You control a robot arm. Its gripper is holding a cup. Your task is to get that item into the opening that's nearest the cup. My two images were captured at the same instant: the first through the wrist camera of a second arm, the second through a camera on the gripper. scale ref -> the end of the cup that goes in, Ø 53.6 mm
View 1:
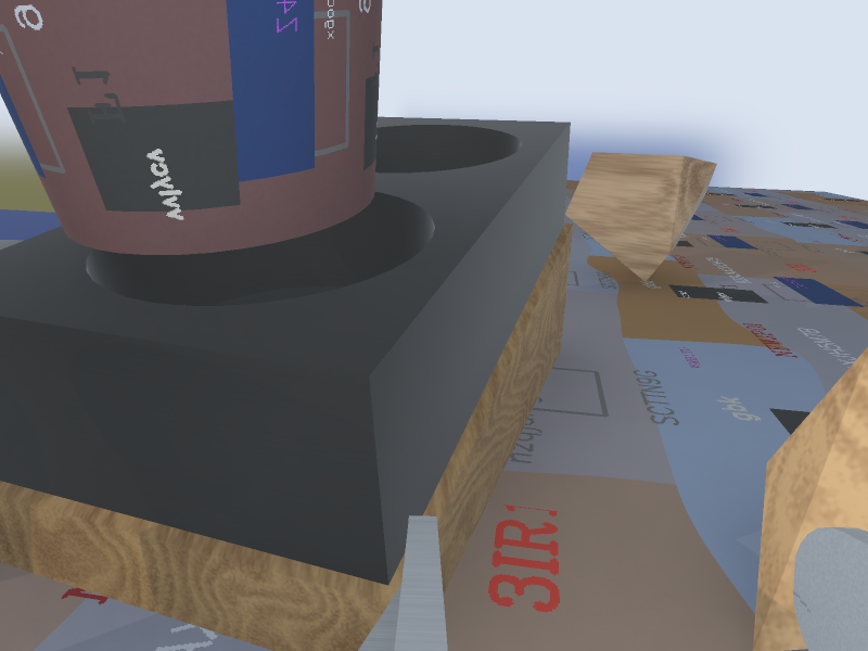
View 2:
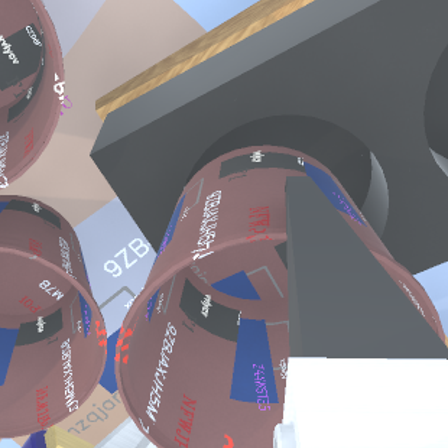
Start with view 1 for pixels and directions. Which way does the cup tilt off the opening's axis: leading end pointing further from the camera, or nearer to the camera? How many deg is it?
0.0 degrees
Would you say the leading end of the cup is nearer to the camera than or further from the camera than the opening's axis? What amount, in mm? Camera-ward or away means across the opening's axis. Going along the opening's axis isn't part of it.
3.5 mm nearer
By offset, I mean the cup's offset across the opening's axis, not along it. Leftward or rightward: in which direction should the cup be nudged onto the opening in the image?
Rightward
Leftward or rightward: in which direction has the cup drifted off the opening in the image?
Leftward
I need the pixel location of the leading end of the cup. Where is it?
[227, 200]
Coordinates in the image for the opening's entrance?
[268, 232]
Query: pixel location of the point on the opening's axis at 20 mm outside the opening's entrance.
[251, 127]
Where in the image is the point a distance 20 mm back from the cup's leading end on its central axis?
[205, 84]
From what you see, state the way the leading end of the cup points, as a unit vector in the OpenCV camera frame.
[0.03, 0.88, 0.47]
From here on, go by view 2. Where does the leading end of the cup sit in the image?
[261, 228]
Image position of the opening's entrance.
[283, 215]
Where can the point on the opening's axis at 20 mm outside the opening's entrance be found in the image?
[289, 247]
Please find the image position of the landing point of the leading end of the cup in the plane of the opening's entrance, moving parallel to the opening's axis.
[260, 216]
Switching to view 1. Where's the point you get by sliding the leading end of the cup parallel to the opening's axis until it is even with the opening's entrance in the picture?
[235, 243]
